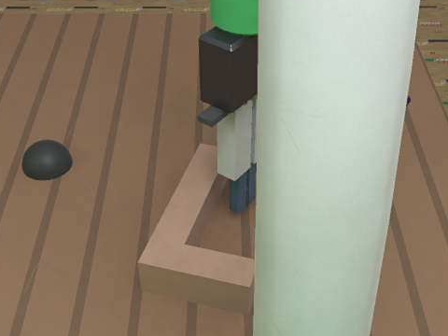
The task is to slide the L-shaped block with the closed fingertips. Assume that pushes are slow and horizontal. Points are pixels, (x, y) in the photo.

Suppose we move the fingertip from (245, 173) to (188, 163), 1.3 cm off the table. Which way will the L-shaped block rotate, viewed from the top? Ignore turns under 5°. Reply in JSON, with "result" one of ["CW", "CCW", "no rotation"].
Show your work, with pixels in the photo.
In the photo, it goes mostly left.
The center of mass is at (195, 231).
The push's line passes above the center of mass.
Pushing left, above the center of mass, turns it counterclockwise.
Answer: {"result": "CCW"}
